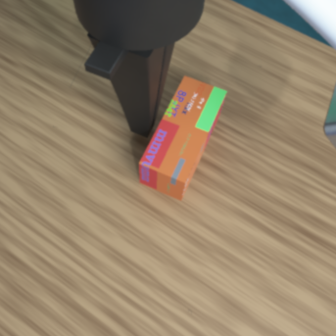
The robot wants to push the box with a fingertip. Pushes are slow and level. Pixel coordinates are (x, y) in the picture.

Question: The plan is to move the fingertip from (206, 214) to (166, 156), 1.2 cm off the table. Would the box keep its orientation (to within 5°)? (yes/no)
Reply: no

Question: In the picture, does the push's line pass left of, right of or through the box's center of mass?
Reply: Left of it

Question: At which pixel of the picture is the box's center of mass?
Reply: (182, 137)

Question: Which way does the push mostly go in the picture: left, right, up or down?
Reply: up
